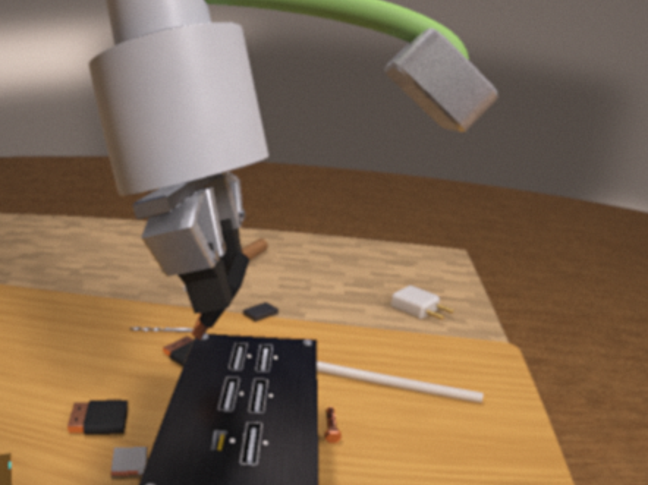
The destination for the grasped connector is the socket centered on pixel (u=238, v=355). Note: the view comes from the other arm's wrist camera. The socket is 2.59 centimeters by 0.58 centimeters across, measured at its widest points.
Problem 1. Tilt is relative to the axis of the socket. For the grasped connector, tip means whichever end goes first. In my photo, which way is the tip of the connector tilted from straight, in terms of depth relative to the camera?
Away from the camera

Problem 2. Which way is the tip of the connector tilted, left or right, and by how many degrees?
Left, 29 degrees

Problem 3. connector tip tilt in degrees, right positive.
-29

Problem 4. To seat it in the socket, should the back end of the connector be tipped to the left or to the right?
left

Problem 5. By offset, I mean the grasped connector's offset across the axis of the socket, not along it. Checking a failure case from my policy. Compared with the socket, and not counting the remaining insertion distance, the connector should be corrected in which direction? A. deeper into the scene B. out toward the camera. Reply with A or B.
A

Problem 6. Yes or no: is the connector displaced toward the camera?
Yes

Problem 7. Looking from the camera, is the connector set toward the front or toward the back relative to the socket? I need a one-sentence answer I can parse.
It is set toward the front.

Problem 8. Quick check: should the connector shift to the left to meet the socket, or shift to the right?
It should shift to the right.

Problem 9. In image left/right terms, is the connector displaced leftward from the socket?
Yes
